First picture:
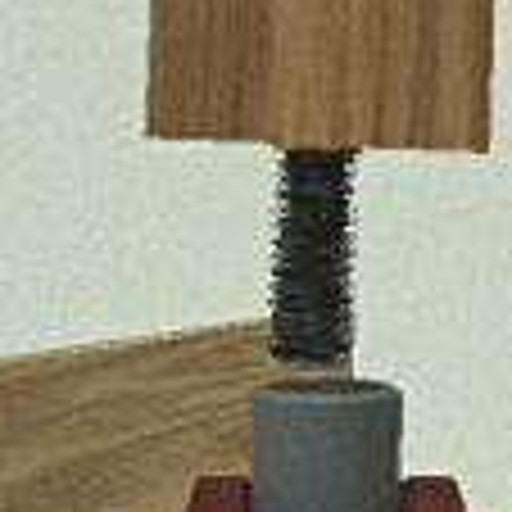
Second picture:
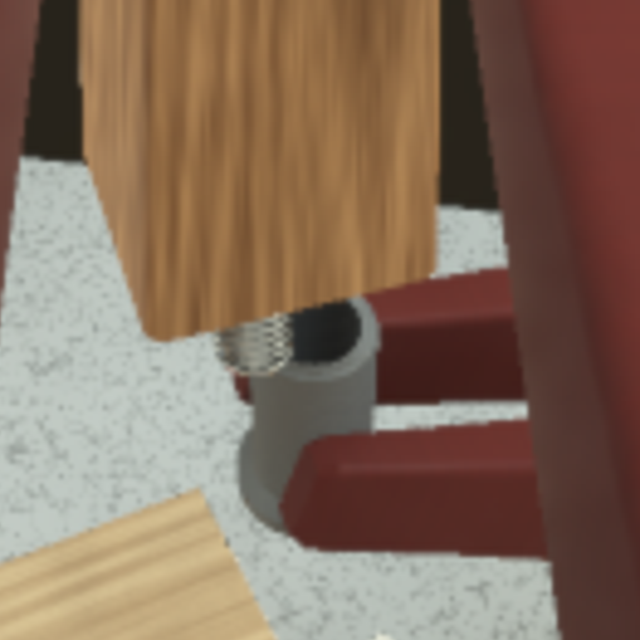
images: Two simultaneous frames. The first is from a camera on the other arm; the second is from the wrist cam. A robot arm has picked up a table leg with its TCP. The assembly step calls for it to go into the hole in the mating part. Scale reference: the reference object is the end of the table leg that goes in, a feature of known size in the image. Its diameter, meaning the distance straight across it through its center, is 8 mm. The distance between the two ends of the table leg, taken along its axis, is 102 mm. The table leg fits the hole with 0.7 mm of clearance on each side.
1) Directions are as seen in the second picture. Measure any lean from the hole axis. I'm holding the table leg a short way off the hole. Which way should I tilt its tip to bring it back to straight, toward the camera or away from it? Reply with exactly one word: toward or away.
away
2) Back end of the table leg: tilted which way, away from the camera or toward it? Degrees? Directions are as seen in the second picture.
Away from the camera, 3°
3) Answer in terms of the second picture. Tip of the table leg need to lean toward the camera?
No
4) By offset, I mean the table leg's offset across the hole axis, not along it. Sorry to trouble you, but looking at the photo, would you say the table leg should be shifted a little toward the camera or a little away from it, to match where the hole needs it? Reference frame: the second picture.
away
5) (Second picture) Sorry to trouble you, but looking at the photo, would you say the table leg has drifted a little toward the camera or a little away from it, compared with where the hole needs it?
toward
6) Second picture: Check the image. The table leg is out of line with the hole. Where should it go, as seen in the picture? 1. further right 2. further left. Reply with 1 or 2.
1
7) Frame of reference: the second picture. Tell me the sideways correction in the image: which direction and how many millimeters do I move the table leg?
Right, 6 mm
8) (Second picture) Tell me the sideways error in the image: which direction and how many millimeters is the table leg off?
Left, 6 mm
